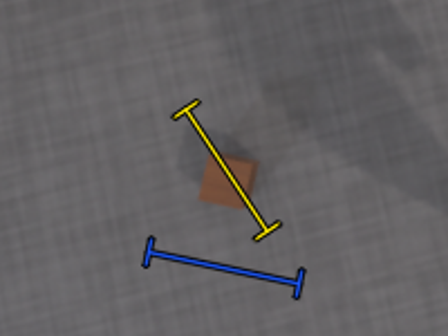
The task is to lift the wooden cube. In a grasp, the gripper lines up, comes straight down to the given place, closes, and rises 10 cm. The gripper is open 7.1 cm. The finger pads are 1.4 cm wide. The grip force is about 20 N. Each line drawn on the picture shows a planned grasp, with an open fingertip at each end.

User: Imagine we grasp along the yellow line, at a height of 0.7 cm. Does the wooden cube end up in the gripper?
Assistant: Yes.
